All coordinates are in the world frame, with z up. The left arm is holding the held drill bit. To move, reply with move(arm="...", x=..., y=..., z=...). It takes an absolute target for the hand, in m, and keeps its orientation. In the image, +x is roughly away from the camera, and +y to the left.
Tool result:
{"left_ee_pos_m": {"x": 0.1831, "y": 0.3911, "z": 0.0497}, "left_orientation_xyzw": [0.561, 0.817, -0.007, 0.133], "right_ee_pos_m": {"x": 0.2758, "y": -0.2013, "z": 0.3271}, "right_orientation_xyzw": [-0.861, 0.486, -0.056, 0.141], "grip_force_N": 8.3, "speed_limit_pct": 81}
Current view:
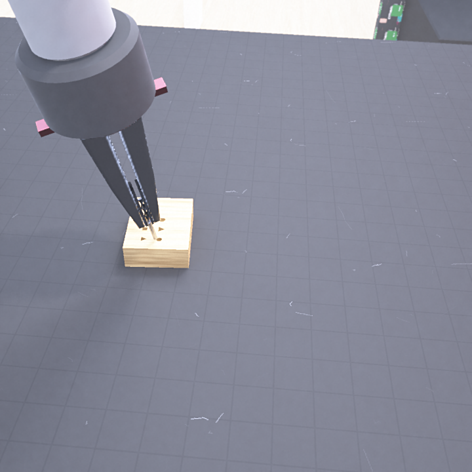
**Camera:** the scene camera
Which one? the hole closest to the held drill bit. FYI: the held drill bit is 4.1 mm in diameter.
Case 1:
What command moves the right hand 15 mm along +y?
move(arm="right", x=0.2758, y=-0.1863, z=0.3271)
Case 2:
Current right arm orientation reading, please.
[-0.861, 0.486, -0.056, 0.141]
